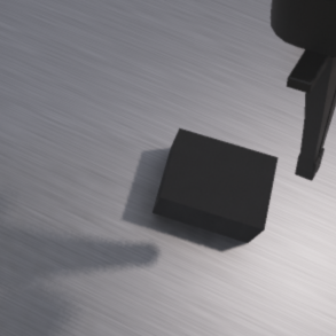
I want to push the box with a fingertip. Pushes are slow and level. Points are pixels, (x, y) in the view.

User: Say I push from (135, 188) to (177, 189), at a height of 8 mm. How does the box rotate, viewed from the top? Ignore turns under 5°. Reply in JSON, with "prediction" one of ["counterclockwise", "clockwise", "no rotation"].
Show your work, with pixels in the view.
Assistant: In the view, it goes mostly right.
The center of mass is at (213, 185). Projected to the push's height, it's at (210, 190).
The push's line passes through the center of mass.
Pushing right, through the center of mass, slides it with almost no turn.
Answer: {"prediction": "no rotation"}
